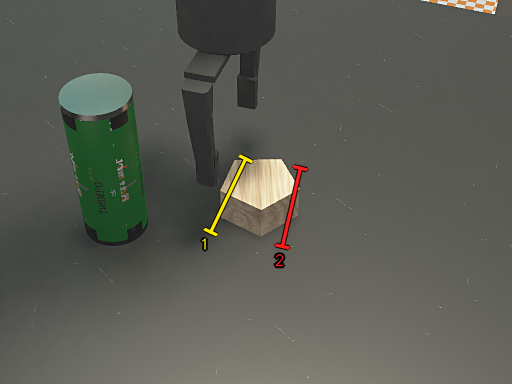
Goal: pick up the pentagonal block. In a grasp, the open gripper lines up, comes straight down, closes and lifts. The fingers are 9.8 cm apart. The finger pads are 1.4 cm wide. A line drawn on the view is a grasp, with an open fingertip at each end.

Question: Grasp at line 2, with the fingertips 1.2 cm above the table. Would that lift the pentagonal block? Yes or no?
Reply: No

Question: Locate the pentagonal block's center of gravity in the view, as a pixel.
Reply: (259, 194)
